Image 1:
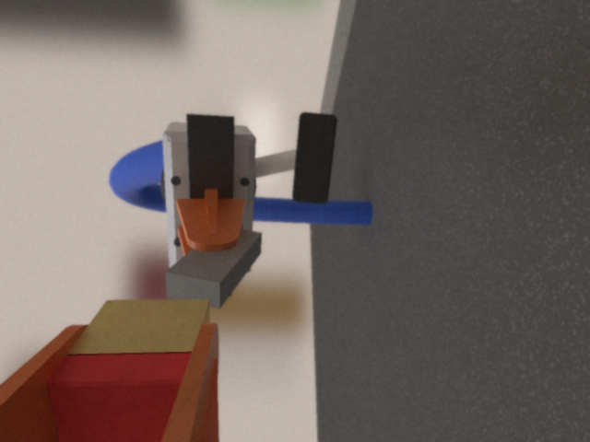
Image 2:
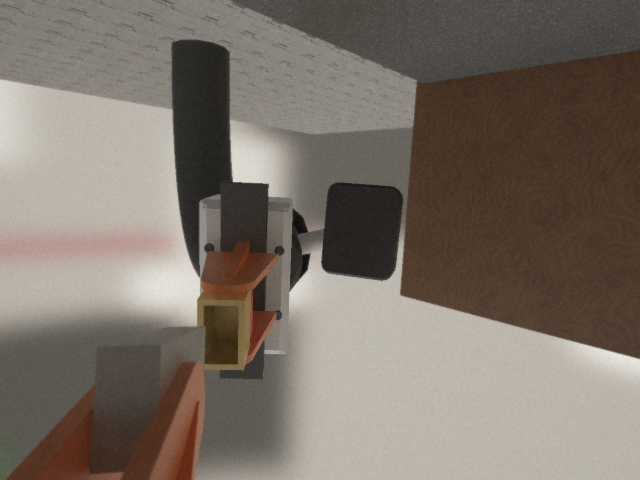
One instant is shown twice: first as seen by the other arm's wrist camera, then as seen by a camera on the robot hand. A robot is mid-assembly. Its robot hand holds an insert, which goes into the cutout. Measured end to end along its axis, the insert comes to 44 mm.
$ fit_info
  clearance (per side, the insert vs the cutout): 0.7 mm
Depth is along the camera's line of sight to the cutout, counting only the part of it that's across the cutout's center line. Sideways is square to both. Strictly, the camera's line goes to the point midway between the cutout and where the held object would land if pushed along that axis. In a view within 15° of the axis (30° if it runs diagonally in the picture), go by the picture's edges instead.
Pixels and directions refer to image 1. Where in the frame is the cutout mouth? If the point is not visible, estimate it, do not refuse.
[161, 325]
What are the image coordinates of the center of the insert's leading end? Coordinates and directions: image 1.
[192, 290]
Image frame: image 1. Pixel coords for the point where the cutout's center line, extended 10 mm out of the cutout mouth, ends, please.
[170, 305]
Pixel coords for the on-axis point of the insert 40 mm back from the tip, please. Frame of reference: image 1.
[237, 243]
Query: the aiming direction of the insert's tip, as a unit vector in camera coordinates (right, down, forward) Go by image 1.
[-0.23, 0.35, -0.91]
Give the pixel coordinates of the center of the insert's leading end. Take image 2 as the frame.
[185, 363]
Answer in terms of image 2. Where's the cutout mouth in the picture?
[220, 335]
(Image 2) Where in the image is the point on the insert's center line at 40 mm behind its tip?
[134, 401]
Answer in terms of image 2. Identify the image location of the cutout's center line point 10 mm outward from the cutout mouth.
[215, 348]
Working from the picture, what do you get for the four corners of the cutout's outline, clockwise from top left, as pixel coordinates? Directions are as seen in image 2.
[203, 305], [238, 306], [237, 364], [203, 364]
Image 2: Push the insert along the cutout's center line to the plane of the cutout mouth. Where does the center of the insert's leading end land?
[206, 325]
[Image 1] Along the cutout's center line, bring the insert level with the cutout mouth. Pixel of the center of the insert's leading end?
[175, 340]
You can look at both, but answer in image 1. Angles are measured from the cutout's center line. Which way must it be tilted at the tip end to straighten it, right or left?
right
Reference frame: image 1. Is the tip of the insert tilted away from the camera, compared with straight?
Yes
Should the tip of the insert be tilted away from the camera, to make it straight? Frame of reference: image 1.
No
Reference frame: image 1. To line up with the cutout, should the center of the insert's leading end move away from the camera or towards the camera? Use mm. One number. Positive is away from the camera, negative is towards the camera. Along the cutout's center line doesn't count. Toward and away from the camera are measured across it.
-3
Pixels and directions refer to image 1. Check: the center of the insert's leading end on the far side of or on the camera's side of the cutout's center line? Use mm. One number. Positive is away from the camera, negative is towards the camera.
3
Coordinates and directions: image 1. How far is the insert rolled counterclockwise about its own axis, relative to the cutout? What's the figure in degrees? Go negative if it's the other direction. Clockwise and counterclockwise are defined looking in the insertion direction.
2
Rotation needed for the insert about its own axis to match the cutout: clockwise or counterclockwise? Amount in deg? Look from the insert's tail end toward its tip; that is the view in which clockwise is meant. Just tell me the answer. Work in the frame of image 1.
clockwise, 2°
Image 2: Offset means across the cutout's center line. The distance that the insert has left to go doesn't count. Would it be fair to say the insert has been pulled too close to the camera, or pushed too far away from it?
pulled
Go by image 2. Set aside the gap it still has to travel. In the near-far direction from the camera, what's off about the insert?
It's too near the camera.
